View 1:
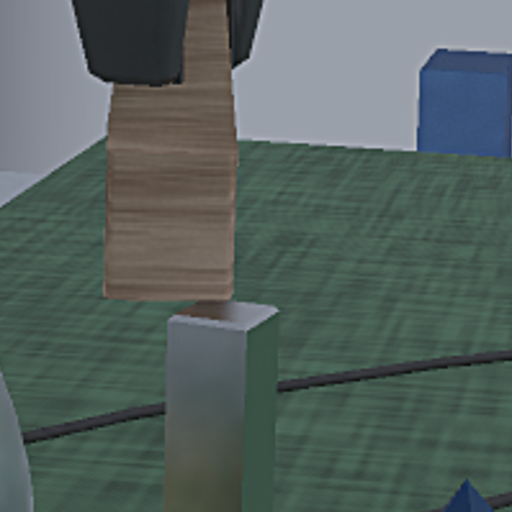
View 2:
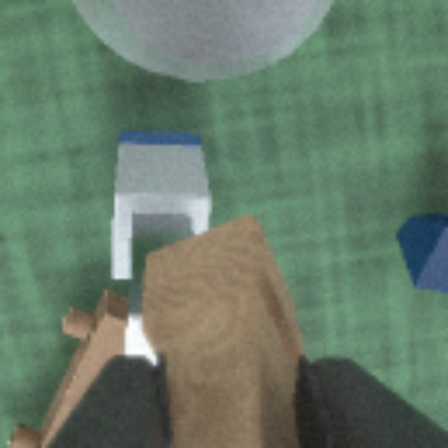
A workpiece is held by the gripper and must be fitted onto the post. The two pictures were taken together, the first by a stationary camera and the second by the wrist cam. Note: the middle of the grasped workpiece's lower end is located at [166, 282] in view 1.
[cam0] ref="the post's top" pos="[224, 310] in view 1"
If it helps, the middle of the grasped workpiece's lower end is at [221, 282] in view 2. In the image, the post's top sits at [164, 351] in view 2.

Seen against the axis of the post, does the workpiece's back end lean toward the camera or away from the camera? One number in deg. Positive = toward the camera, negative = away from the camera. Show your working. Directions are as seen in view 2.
If it were straight, the workpiece would be seen about 25° from end-on
It's seen about 26° from end-on
Its back end leans 26 - 25 = 1° away from the camera, so its leading end points toward the camera
So: -1
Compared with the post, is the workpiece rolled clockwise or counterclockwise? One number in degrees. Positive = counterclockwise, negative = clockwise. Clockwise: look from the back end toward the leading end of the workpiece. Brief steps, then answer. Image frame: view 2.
Across its leading end, its midline runs from [167, 303] to [277, 261]
Matched to the post, that would run from [162, 279] to [280, 285]
So it's rolled about 26° counterclockwise
So: 26
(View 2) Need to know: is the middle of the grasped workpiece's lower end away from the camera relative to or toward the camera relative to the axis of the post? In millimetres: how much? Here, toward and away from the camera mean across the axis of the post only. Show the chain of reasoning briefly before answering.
View 2: leading end at [221, 282], post at [164, 351]
View 1: leading end at [166, 282], post at [224, 310]
Let g be the gap along the axis, d the offset away from view 2's camera, and s the offset to the right in view 2
s ≈ 9.3 mm
In view 2 it looks -9.6 mm out along the axis: 0.49 g + 0.87 d - 0.06 s = -9.6
In view 1 it looks 3.7 mm out along the axis: 0.96 g - 0.07 d + 0.26 s = 3.7
Solving: g = 0.6 mm, d = -10.7 mm
So: toward, 10.7 mm
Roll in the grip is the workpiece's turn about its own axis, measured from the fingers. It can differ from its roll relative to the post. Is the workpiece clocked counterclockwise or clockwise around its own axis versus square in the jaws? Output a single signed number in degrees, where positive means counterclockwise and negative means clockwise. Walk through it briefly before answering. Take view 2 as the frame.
Across its leading end, its midline runs from [167, 303] to [277, 261]
Square in the fingers, that would run from [162, 279] to [280, 285]
So it's rolled about 26° counterclockwise
So: 26
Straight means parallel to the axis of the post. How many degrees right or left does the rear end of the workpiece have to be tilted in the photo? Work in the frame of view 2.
2° right.
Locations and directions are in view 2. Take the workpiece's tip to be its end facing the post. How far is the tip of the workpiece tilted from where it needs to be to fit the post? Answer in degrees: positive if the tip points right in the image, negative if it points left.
+2°
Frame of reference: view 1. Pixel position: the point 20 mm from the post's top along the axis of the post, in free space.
[228, 164]
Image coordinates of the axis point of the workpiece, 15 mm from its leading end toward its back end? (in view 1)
[170, 178]
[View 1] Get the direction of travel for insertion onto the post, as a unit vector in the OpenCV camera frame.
[-0.06, 0.98, 0.21]
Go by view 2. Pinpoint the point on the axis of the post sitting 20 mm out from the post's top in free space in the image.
[167, 424]
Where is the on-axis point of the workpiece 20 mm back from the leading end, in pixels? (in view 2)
[227, 352]
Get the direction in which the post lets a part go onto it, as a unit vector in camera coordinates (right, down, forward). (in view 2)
[-0.02, -0.44, 0.90]
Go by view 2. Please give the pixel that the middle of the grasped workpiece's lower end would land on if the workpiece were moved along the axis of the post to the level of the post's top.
[221, 281]
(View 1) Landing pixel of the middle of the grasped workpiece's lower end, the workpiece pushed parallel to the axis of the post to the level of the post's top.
[166, 286]
